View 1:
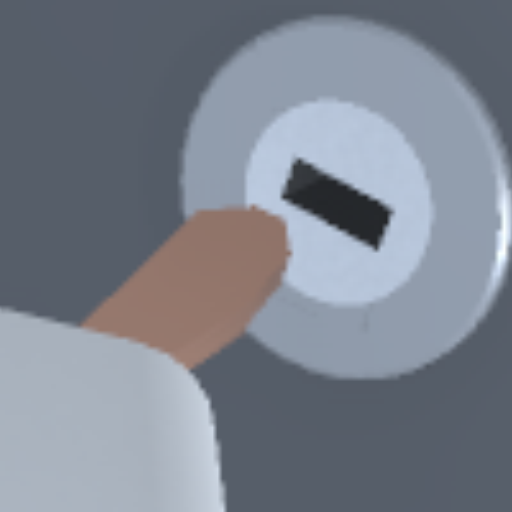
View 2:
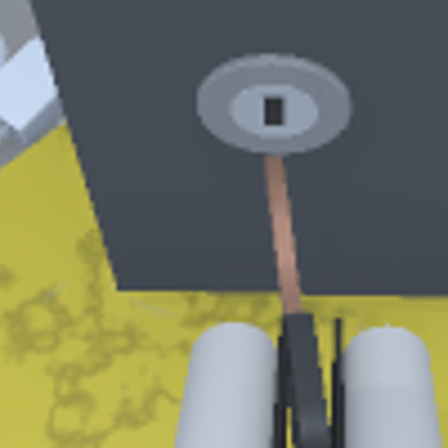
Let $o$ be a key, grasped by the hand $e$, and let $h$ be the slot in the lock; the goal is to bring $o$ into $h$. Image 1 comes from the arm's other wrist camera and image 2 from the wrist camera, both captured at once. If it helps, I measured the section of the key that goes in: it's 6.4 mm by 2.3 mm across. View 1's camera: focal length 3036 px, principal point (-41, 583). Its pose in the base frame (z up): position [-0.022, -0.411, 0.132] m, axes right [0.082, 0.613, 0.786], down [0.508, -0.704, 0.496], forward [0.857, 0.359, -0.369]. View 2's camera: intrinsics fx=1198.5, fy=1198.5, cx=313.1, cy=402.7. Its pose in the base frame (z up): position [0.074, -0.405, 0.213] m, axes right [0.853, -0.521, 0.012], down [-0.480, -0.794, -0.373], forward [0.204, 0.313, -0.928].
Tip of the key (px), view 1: (264, 228)
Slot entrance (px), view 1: (336, 203)
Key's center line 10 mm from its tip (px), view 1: (192, 302)
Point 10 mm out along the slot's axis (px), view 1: (255, 242)
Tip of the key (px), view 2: (272, 160)
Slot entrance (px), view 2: (273, 111)
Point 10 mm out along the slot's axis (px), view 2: (271, 172)
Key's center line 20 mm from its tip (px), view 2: (288, 276)
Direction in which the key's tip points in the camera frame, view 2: [-0.12, -0.86, 0.50]
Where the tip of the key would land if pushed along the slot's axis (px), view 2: (274, 114)
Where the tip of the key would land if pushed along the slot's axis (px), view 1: (327, 199)

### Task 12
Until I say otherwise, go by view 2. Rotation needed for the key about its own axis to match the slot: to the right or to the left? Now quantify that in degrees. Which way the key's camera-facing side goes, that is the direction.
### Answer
0°

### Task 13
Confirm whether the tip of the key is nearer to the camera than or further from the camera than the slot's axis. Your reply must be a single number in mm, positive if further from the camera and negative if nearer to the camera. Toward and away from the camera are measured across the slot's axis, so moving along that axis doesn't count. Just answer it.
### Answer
0.7

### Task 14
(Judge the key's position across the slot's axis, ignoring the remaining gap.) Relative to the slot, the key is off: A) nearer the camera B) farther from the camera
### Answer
B

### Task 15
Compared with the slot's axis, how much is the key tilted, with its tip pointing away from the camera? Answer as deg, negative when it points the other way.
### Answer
9

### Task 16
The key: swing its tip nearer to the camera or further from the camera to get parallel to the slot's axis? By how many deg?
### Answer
Nearer, 9°

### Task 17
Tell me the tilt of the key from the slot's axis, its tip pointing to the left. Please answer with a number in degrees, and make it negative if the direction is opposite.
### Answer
7

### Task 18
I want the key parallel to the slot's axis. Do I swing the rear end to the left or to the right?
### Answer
Left
